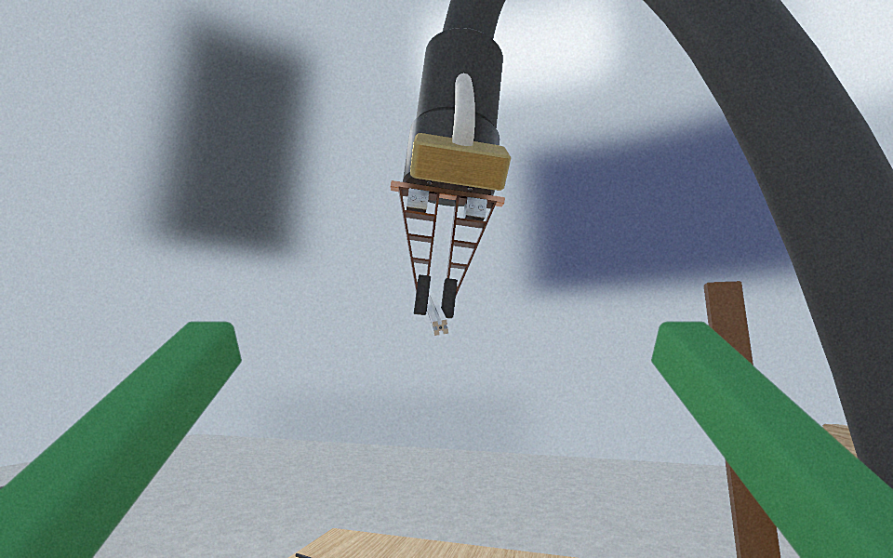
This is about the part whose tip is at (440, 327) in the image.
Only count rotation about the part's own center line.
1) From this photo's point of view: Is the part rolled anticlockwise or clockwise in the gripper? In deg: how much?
Anticlockwise, 16°
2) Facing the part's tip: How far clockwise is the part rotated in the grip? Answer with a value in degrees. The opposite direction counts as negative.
-16
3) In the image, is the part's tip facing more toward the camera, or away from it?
Toward
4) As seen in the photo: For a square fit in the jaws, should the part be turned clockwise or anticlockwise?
Clockwise
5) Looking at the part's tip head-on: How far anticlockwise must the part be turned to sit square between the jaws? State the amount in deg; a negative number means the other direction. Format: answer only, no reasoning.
-16
